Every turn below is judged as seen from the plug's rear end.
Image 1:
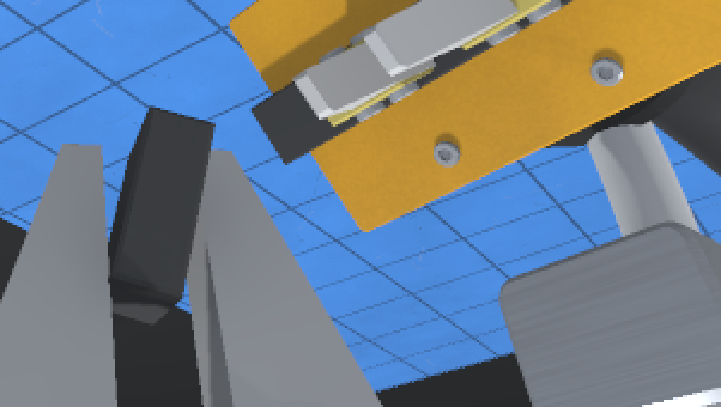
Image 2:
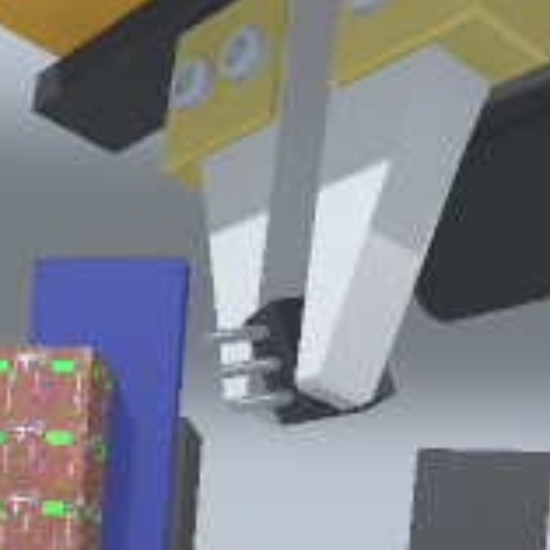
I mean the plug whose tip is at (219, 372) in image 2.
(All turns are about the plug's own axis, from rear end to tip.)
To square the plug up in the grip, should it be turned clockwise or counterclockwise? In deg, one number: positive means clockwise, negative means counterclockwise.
-14
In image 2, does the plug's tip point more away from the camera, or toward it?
toward
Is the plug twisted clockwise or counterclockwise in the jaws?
clockwise
